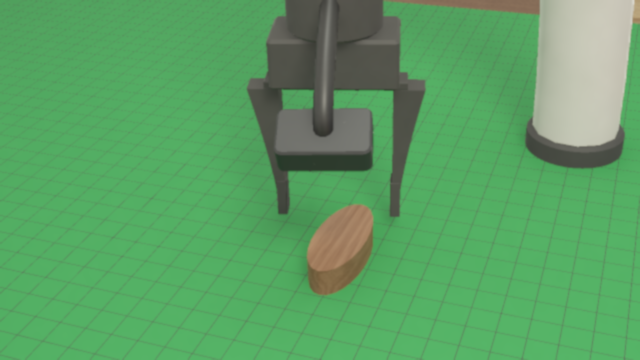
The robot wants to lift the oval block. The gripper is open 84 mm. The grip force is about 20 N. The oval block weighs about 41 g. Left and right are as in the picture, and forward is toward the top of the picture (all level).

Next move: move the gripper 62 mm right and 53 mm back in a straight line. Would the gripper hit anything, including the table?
Yes
